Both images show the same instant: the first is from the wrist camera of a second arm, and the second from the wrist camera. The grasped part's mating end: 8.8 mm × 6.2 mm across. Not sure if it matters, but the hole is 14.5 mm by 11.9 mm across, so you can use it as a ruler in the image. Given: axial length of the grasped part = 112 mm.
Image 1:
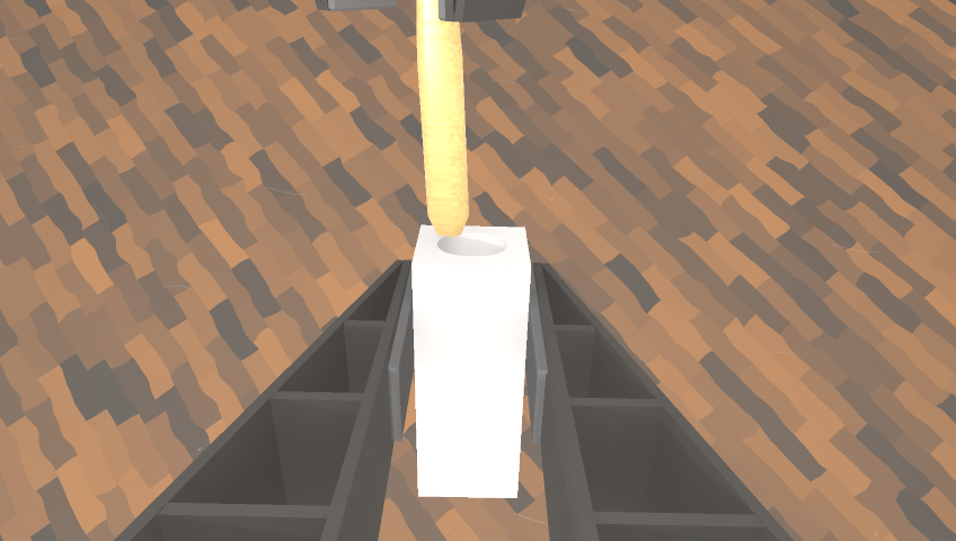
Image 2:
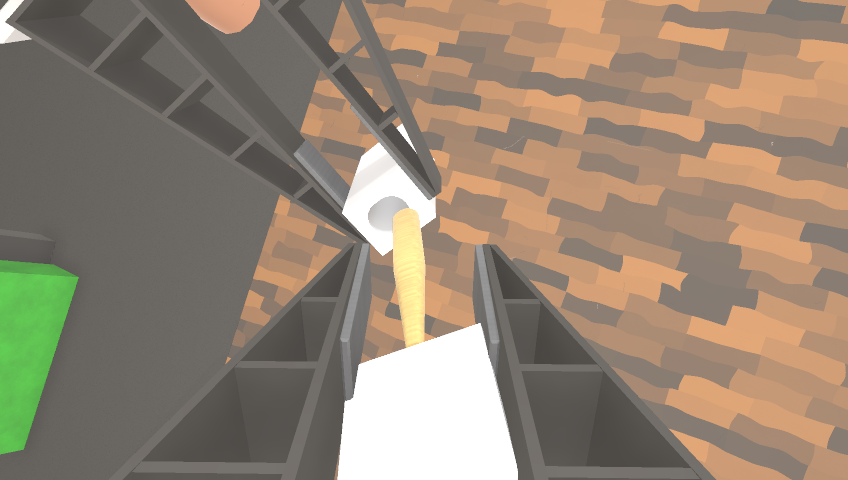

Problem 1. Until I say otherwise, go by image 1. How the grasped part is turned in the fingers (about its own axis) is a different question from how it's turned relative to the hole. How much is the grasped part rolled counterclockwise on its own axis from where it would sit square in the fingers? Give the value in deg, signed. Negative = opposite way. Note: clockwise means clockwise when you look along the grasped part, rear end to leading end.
21
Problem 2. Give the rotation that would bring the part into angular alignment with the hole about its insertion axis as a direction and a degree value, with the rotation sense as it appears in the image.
anticlockwise 19 deg
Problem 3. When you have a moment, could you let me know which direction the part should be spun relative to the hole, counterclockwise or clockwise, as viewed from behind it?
Counterclockwise
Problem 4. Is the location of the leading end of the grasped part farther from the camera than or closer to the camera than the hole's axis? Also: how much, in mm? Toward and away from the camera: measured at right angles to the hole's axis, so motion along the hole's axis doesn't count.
2.9 mm farther
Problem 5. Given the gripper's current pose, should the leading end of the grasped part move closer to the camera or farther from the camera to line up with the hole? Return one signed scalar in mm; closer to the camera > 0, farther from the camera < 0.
2.9
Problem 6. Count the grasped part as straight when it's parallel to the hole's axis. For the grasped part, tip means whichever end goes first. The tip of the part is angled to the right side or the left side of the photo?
It is angled to the right side.
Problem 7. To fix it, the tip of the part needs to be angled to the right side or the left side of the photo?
It needs to be angled to the left side.
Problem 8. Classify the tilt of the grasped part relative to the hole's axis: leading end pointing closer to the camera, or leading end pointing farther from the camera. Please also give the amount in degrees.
3 degrees closer
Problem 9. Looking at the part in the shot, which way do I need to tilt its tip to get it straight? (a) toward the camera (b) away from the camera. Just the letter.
b
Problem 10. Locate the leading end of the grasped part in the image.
x=449, y=233
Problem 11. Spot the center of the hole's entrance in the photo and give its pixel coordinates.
x=472, y=244
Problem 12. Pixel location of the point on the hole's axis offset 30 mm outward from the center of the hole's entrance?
x=474, y=97
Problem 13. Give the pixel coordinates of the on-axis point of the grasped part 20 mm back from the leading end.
x=444, y=138
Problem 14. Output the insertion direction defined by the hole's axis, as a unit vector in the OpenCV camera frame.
[-0.02, 0.90, 0.43]
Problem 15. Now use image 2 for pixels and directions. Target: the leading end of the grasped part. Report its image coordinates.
x=405, y=214
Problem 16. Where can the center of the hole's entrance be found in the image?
x=388, y=215
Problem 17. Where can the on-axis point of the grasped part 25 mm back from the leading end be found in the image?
x=408, y=248
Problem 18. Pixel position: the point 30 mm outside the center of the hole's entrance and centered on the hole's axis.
x=381, y=258
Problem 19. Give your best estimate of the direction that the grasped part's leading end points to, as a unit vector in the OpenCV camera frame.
[-0.06, -0.44, 0.90]
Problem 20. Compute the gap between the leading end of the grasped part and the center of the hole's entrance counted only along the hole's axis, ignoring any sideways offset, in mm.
1.3
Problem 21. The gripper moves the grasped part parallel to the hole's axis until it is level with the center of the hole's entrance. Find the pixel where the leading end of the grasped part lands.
x=405, y=212
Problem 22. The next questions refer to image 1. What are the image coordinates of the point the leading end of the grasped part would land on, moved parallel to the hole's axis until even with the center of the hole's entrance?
x=449, y=238
